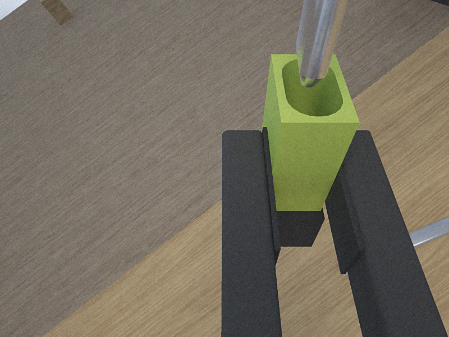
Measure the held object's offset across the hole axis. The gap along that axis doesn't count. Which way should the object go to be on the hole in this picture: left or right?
right
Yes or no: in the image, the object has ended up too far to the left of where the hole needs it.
Yes
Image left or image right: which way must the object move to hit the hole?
Image right
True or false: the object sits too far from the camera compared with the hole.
False
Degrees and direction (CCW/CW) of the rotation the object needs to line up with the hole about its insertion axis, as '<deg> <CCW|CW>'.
3.0 CCW
